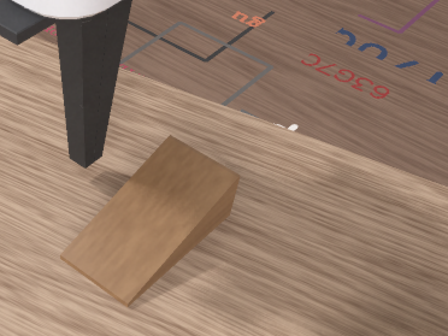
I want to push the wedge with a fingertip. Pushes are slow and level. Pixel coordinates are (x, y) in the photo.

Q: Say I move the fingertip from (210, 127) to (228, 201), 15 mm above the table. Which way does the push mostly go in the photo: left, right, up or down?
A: down

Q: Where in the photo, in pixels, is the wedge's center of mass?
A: (163, 211)

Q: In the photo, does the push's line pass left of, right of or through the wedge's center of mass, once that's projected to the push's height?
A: Right of it

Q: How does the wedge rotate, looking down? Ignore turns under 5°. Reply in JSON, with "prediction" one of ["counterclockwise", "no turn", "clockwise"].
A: {"prediction": "clockwise"}
